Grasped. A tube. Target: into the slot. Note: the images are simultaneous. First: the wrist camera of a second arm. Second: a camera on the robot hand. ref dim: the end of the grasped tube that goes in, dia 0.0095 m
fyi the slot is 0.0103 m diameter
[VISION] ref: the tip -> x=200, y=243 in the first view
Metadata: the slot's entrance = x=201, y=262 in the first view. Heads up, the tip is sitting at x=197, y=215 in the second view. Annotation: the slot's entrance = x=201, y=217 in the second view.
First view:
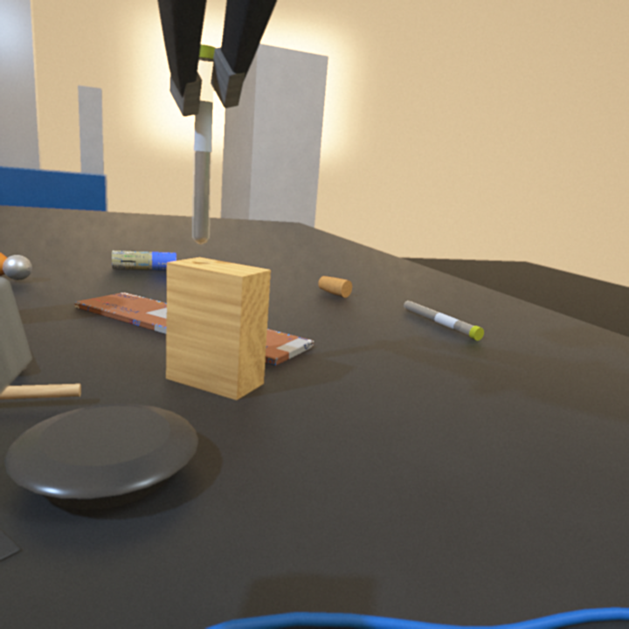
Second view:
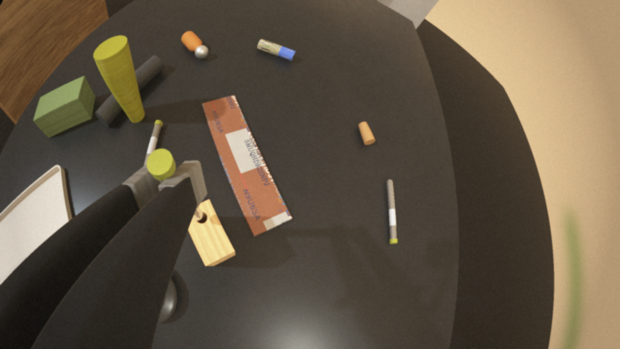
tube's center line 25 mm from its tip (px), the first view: x=201, y=197
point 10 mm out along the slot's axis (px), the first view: x=202, y=244
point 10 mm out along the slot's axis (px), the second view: x=199, y=214
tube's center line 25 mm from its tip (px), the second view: x=191, y=208
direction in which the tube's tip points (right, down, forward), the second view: [-0.33, 0.37, 0.87]
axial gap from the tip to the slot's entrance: 11 mm
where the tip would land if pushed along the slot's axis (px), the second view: x=199, y=218
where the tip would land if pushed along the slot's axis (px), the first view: x=200, y=262
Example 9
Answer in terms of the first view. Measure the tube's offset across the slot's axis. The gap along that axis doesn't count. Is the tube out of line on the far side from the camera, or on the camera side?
On the camera side, 1 mm.
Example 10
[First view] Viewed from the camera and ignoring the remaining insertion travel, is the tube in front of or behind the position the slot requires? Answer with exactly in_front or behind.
in_front
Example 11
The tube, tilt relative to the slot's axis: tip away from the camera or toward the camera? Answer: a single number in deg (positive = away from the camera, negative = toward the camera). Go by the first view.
1
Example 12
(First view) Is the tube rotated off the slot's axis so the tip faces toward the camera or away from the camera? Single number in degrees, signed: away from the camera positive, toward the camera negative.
1
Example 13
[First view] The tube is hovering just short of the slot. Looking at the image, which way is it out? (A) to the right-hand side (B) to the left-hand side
B
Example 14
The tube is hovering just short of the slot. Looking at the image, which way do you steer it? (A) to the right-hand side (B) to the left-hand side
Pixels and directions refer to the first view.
A
